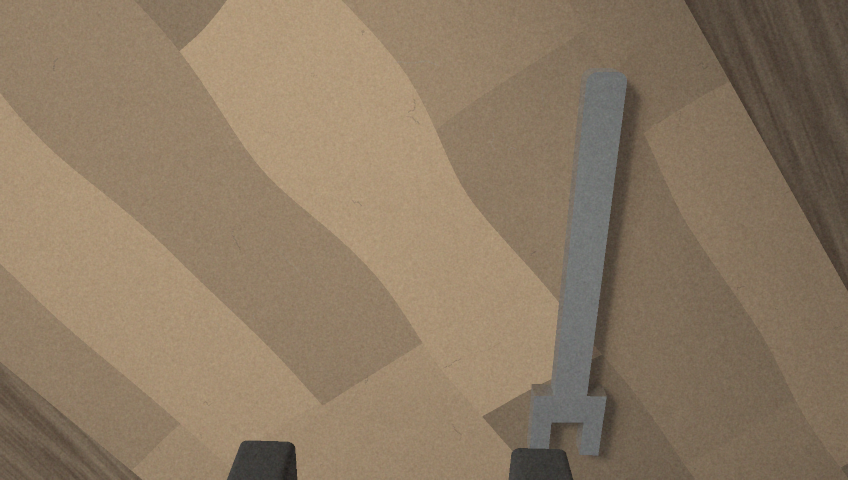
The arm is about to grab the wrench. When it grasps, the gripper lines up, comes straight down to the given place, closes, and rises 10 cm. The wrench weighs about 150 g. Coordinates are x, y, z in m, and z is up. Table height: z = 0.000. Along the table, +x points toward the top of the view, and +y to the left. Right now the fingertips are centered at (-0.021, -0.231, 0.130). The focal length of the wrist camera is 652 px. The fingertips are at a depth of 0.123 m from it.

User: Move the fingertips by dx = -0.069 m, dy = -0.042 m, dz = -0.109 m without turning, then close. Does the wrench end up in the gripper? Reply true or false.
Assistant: false

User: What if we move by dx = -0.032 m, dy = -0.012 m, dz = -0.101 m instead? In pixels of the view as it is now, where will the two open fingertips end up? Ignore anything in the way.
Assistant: (393, 329) and (507, 332)

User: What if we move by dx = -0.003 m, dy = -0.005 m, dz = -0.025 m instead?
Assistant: (342, 397) and (519, 403)
